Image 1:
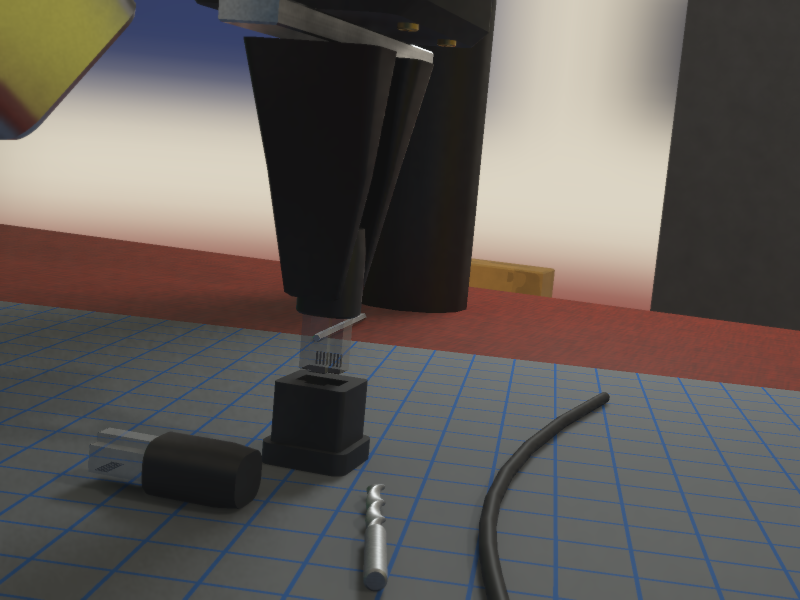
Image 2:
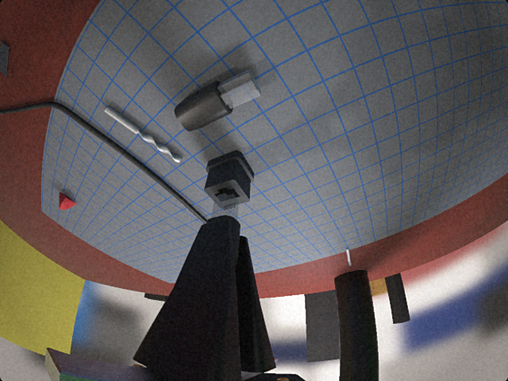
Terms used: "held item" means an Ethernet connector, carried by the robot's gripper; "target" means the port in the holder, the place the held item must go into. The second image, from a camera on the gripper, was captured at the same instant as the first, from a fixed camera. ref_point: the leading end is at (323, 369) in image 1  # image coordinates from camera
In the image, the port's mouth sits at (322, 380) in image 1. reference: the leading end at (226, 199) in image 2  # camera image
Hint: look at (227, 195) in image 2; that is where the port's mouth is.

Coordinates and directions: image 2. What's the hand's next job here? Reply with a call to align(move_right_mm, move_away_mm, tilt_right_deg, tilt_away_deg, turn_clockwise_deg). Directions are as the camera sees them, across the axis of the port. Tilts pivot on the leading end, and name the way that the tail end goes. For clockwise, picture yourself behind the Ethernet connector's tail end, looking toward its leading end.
align(-0.2, -0.3, 0, 0, 0)
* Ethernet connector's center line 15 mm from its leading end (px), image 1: (328, 313)
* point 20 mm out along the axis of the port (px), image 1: (328, 305)
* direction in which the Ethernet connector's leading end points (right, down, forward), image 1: [-0.09, 0.99, 0.14]
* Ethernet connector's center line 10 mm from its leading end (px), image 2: (224, 215)
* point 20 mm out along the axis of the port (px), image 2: (222, 226)
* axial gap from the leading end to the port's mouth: 0.3 cm
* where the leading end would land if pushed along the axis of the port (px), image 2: (227, 195)
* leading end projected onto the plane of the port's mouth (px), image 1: (322, 380)
